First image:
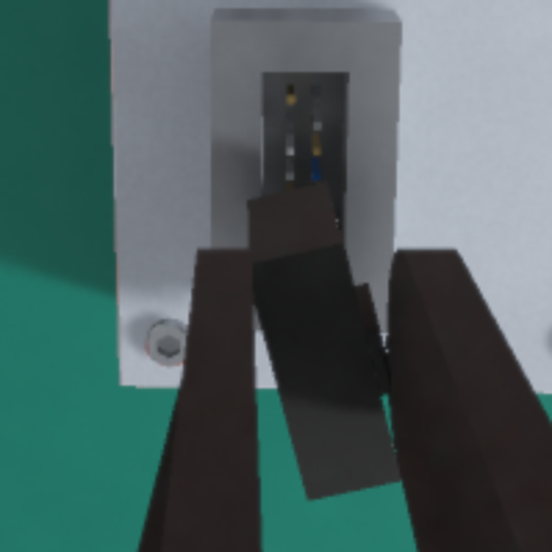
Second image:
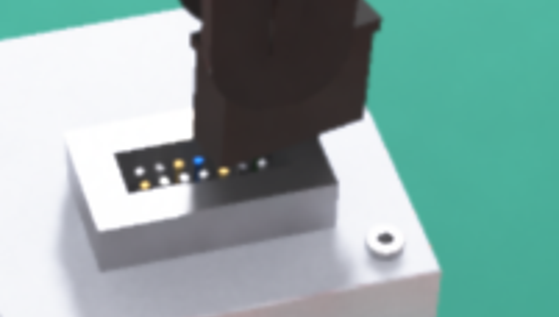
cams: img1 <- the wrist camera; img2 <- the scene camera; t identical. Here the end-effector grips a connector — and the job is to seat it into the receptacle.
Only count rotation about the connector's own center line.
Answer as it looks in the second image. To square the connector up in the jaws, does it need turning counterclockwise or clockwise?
clockwise
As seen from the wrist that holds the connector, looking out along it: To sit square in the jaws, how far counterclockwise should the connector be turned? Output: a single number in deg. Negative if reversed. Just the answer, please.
-14.0
